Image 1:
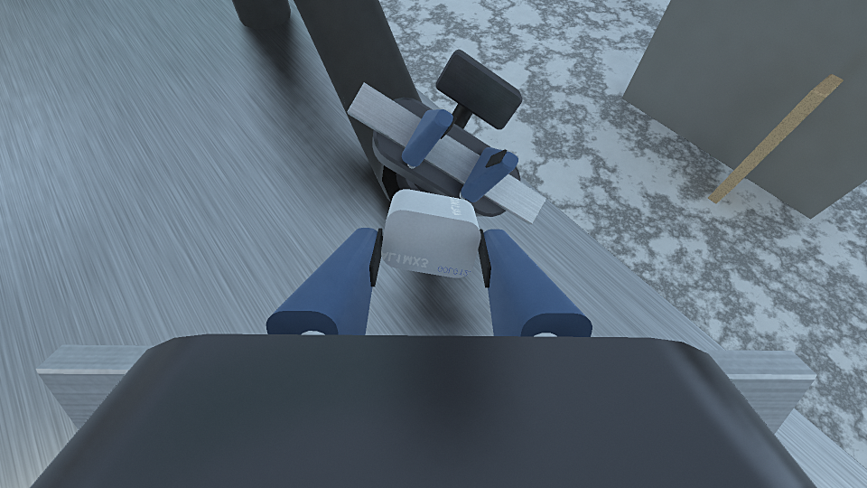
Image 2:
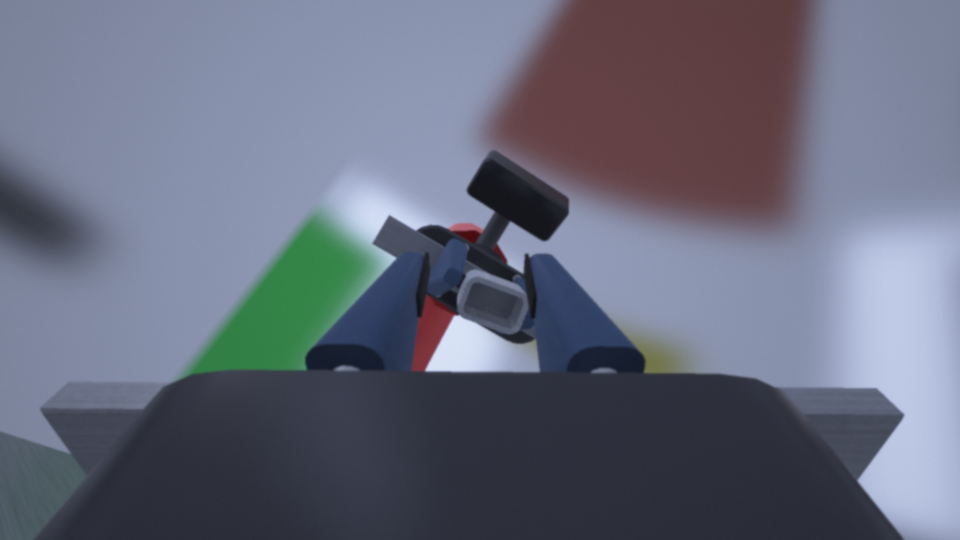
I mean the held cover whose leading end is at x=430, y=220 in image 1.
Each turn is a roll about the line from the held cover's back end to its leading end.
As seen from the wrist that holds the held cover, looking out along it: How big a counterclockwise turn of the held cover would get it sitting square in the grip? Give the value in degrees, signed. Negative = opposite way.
10.3
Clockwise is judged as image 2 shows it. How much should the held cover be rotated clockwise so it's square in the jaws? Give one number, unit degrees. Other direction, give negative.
10.3
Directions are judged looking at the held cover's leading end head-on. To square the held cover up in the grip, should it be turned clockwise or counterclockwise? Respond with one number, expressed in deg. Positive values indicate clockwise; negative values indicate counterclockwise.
10.3
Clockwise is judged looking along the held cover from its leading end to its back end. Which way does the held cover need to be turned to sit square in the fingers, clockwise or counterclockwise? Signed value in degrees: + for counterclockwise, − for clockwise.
-10.3
